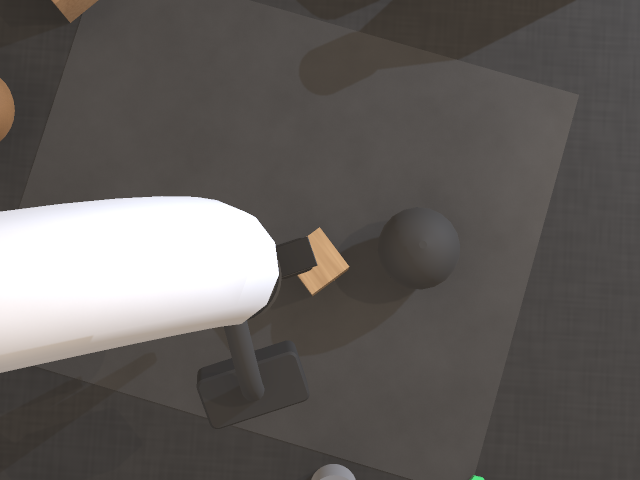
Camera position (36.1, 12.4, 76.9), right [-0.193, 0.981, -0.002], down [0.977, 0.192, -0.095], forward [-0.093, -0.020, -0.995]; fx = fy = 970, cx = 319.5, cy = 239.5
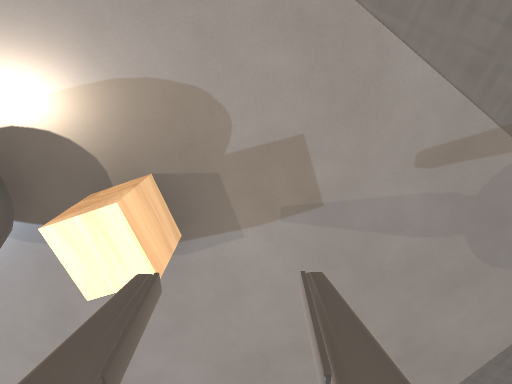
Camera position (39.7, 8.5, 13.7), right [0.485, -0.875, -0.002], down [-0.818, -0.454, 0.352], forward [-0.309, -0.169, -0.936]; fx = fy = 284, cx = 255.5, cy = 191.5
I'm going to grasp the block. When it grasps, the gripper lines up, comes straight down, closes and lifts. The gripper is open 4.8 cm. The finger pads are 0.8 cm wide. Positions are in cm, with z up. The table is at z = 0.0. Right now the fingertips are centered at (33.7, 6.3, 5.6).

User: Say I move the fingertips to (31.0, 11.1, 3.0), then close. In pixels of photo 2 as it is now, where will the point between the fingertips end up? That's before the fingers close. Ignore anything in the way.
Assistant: (106, 241)

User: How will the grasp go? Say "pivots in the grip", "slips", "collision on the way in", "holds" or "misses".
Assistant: holds

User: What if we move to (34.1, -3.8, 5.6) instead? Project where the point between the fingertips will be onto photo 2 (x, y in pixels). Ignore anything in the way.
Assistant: (456, 374)

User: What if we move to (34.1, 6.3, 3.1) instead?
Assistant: (239, 234)

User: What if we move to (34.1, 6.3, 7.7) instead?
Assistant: (230, 317)
